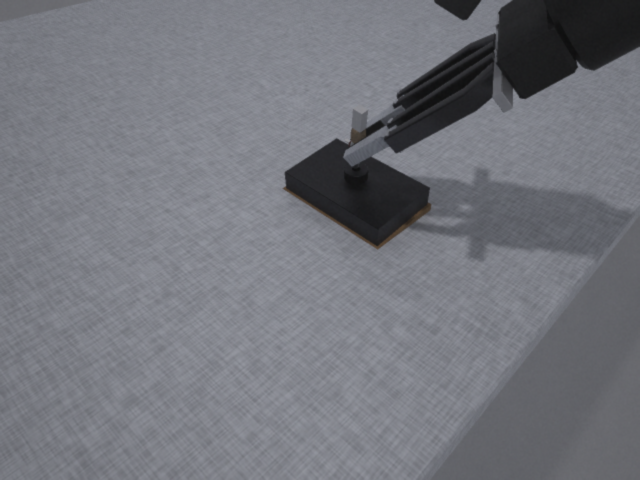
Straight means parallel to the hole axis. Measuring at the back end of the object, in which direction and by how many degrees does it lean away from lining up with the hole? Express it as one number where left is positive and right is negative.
-3°
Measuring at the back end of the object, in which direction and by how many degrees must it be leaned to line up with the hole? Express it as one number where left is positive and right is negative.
+3°
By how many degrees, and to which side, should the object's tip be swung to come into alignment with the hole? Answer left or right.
3 degrees, right
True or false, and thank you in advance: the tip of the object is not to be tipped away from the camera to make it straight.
True
